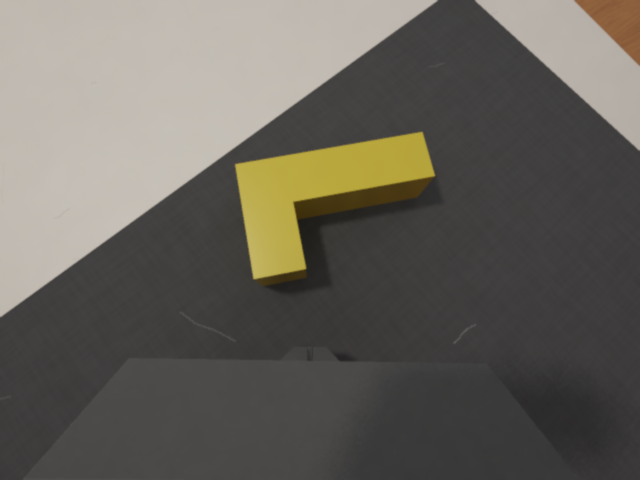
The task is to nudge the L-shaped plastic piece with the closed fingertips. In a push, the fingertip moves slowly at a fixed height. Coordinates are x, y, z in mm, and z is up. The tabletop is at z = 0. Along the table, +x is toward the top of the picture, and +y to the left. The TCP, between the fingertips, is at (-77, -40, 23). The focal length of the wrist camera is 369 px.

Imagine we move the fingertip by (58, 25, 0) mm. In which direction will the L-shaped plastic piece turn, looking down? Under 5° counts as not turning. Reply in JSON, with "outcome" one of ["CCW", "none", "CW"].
{"outcome": "CW"}

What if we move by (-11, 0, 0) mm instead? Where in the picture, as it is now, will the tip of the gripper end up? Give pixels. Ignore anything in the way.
(309, 378)
